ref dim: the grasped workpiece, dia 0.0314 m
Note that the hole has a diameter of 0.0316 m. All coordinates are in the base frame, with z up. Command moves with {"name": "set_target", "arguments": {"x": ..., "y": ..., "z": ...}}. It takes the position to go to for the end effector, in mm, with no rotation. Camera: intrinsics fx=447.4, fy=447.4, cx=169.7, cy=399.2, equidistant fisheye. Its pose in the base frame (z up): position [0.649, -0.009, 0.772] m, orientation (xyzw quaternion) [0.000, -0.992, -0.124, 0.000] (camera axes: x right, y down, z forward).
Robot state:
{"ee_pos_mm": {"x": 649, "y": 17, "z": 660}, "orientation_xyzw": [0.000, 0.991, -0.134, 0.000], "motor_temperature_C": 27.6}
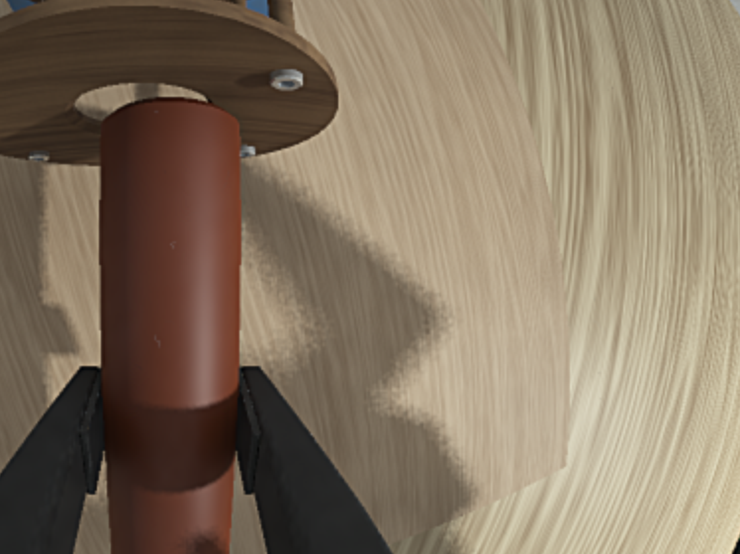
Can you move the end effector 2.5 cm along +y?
{"name": "set_target", "arguments": {"x": 649, "y": 42, "z": 660}}
